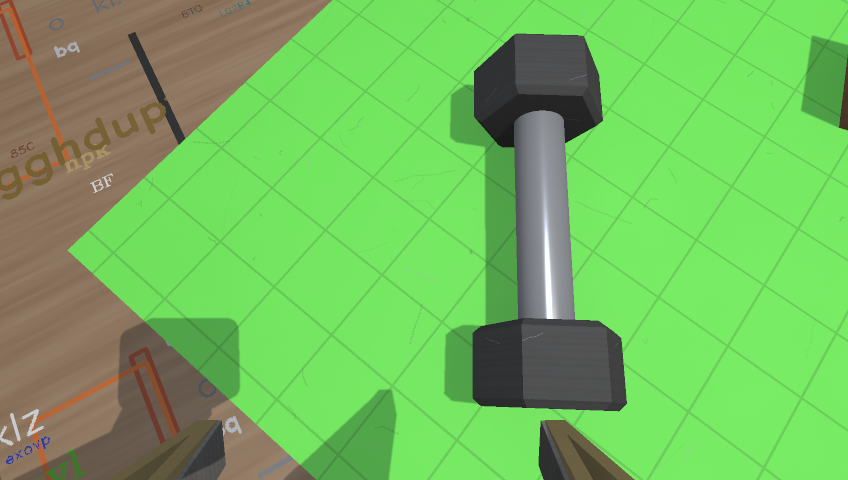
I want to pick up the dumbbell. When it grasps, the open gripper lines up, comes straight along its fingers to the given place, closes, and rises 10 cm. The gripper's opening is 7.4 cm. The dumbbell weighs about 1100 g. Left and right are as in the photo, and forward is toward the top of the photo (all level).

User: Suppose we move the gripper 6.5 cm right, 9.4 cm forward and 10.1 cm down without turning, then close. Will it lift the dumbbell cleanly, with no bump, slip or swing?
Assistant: Yes.
